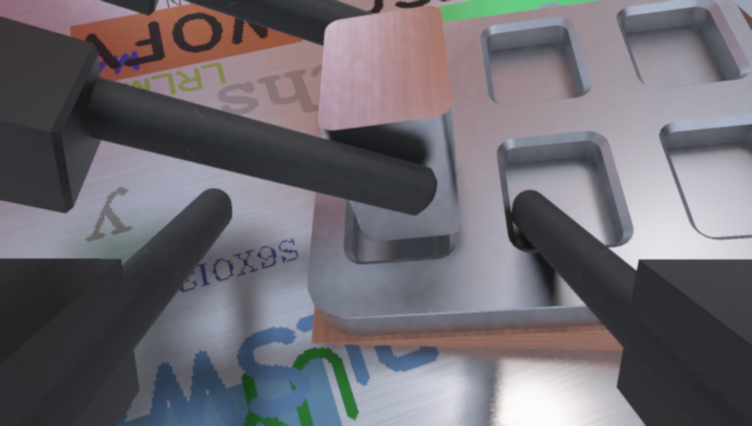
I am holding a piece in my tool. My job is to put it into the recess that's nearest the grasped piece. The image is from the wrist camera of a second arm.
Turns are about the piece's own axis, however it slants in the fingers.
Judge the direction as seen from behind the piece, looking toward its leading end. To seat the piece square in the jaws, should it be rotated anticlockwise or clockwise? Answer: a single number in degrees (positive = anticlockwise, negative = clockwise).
-2

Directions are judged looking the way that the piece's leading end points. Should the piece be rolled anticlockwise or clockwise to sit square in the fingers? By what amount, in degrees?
Clockwise, 2°
